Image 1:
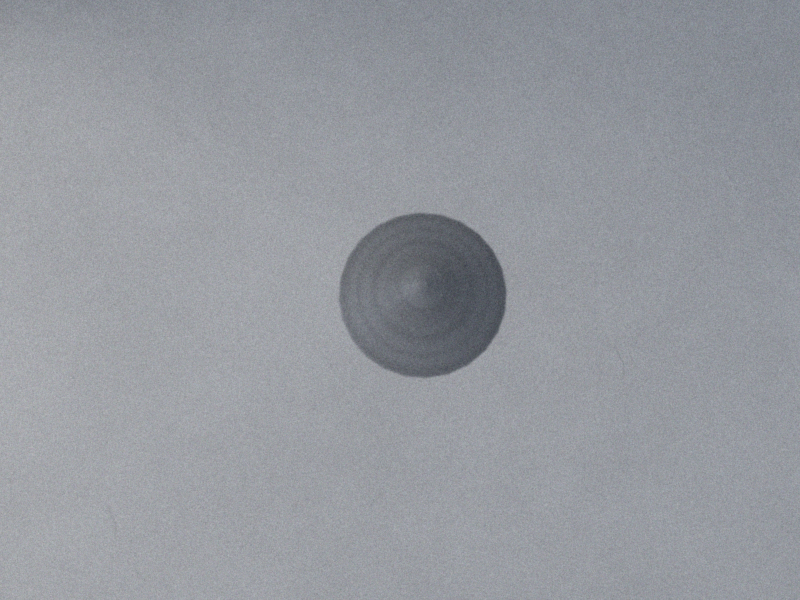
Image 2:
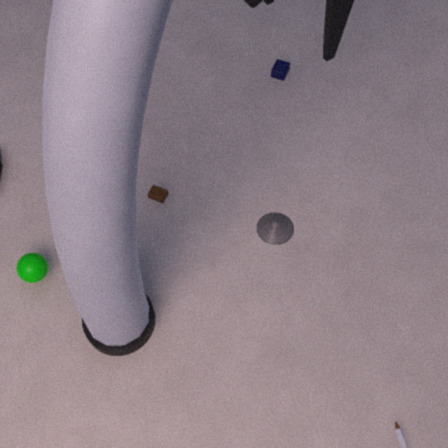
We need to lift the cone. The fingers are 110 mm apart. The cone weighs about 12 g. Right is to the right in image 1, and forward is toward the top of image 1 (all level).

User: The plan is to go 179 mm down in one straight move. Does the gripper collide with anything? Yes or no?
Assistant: No
